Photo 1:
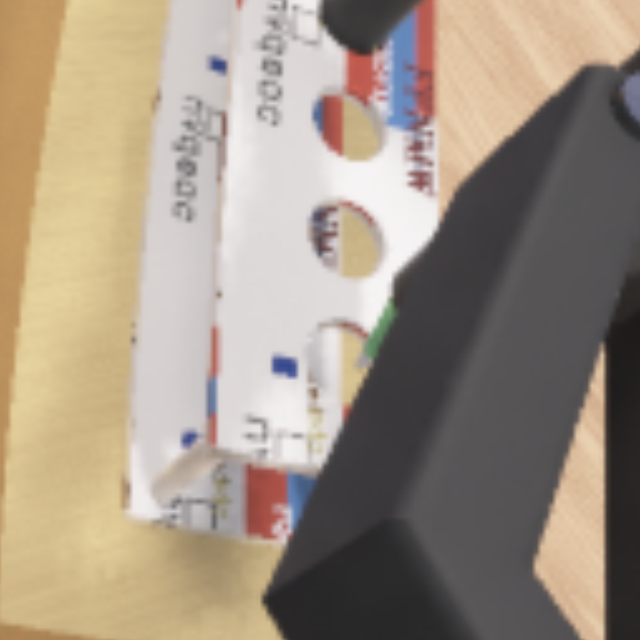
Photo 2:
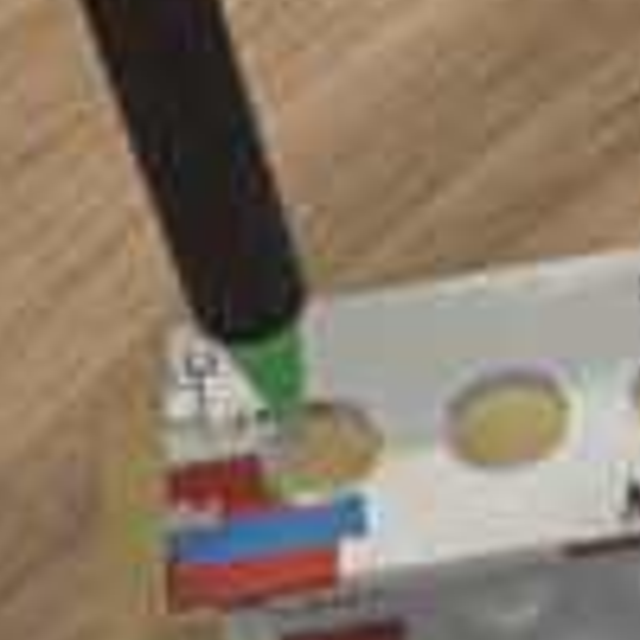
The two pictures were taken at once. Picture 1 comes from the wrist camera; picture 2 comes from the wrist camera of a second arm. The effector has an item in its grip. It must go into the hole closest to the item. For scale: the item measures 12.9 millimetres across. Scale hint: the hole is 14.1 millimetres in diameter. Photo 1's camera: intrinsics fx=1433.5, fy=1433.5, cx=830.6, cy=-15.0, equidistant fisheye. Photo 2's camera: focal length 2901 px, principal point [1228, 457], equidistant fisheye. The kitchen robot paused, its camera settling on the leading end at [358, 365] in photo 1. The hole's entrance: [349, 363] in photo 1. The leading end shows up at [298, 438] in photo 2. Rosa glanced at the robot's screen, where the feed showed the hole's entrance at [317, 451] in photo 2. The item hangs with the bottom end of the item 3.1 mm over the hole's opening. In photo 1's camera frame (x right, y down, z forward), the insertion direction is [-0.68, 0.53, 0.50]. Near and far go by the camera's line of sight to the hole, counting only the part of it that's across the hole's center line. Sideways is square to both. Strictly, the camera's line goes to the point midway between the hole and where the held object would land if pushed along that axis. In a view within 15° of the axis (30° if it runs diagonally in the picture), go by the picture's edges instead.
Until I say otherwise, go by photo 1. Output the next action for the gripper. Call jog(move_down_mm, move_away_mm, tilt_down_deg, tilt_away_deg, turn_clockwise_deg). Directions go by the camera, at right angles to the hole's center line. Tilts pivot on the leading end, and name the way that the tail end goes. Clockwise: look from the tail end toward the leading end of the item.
jog(-1.1, 0.9, 2, 1, 0)
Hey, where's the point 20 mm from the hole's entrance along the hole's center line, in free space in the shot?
[412, 314]
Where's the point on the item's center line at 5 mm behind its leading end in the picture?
[373, 352]
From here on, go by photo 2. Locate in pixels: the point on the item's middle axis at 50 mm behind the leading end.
[191, 126]
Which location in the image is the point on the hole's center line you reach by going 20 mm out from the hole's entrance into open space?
[274, 343]
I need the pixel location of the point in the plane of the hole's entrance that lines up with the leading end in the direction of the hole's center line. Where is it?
[304, 454]
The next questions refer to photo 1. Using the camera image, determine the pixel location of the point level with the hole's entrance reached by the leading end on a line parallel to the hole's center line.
[349, 372]
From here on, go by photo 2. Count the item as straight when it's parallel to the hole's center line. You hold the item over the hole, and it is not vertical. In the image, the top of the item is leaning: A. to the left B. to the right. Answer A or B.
B
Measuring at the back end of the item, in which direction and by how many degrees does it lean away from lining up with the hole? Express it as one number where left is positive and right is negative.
-2°
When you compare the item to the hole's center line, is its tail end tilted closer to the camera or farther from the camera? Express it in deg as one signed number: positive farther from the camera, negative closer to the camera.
2
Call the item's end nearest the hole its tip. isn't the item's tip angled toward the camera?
yes
